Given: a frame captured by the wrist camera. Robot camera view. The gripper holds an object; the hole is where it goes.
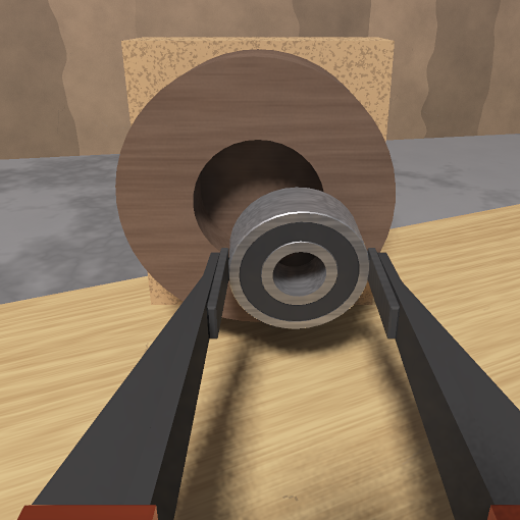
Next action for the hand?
Swing the object's tail end 4° left and 7° towards the camera, pivoting on its leading end. Move the object 11 mm left and 12 mm towards the camera. Then guide it straight in.

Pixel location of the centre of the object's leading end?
(294,246)

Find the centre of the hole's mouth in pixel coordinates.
(258,204)

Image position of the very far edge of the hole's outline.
(259,263)

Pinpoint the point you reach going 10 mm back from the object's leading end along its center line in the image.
(297,264)

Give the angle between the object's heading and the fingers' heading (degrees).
8

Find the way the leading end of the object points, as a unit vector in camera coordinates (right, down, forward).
[-0.06, -0.49, 0.87]

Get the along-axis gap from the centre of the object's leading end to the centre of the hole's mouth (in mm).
4

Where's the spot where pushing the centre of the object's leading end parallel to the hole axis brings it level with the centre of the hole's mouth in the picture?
(294,241)

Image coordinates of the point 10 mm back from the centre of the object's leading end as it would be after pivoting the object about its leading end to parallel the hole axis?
(295,260)

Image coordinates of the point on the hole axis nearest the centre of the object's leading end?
(258,209)
